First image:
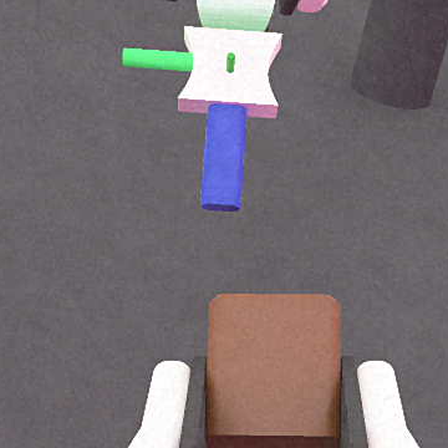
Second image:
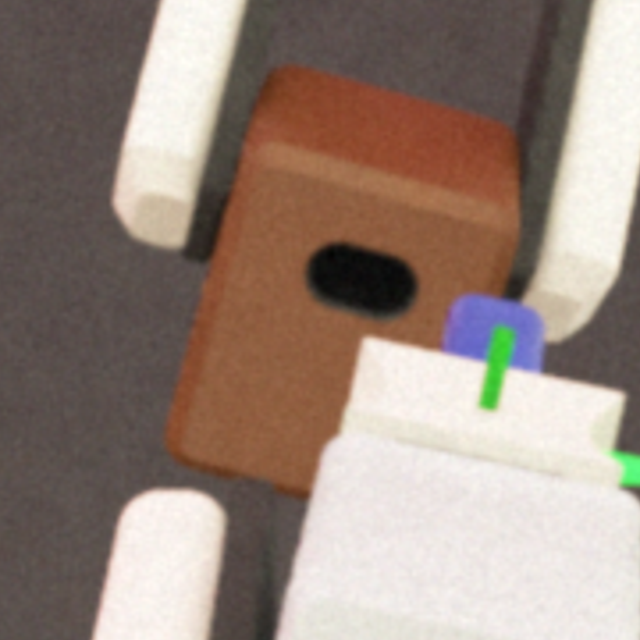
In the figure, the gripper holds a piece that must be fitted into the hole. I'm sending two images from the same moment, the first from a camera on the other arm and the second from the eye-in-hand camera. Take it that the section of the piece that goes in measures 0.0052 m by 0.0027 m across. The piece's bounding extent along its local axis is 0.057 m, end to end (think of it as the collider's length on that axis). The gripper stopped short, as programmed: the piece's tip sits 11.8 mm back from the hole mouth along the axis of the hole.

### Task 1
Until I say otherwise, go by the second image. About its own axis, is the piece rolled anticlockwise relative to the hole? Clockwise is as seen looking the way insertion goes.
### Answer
yes
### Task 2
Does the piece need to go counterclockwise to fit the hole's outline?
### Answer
No
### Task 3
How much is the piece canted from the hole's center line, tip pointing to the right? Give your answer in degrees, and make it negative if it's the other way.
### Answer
+2
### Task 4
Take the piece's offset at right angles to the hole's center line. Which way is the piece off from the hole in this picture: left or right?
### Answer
right
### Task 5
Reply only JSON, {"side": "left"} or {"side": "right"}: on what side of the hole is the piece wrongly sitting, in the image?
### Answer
{"side": "right"}
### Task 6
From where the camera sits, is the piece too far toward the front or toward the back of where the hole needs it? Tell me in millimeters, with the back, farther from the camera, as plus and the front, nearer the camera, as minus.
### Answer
-2.4 mm
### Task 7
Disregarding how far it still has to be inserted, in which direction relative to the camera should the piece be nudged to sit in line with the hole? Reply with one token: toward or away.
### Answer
away
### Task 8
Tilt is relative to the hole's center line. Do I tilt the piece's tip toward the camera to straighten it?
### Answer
Yes.
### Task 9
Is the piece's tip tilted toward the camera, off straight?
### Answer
No.
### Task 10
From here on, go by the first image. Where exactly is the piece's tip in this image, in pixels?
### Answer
[220, 207]
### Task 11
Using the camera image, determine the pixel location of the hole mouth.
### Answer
[273, 306]
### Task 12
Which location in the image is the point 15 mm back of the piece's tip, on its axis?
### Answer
[228, 100]
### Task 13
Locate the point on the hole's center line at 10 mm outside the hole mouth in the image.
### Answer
[274, 231]
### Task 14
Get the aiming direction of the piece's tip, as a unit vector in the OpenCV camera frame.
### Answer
[-0.05, 0.93, -0.36]
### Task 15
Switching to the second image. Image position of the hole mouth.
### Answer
[361, 281]
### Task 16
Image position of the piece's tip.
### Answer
[496, 323]
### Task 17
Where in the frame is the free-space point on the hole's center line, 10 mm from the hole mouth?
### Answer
[353, 341]
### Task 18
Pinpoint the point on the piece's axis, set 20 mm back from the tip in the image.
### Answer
[479, 449]
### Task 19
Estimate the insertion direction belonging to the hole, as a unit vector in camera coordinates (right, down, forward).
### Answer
[0.05, -0.27, 0.96]
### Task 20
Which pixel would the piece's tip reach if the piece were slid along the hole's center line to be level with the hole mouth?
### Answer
[498, 253]
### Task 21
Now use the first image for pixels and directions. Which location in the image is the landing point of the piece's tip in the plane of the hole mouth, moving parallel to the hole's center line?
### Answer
[217, 296]
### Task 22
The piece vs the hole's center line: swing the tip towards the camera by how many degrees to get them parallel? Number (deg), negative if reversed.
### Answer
+1
